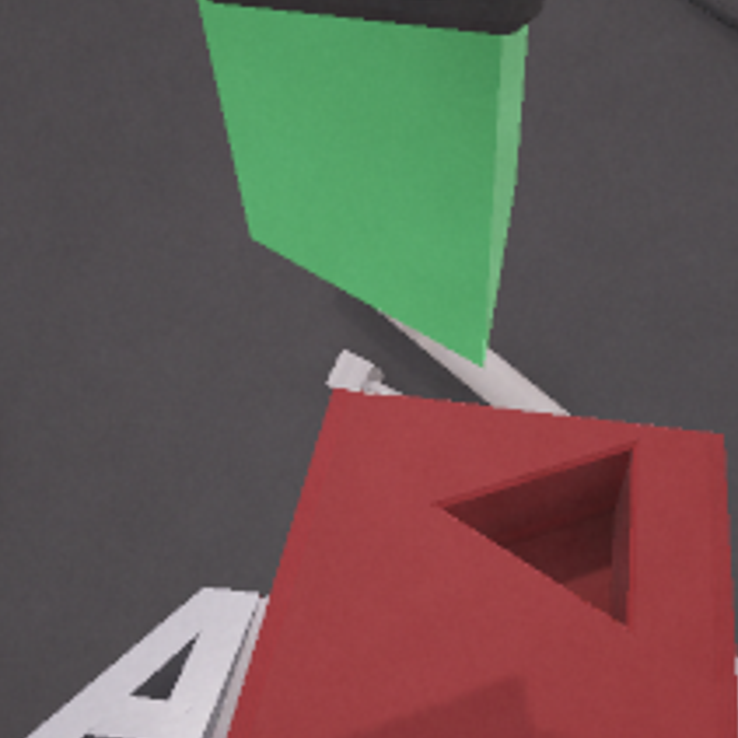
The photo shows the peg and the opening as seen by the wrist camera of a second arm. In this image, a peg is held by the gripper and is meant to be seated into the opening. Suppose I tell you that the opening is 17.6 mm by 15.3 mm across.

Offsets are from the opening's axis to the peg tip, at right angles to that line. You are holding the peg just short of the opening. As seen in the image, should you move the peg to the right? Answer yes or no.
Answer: Yes
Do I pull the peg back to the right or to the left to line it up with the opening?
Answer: right
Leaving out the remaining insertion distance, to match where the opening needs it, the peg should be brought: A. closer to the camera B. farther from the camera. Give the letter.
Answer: B
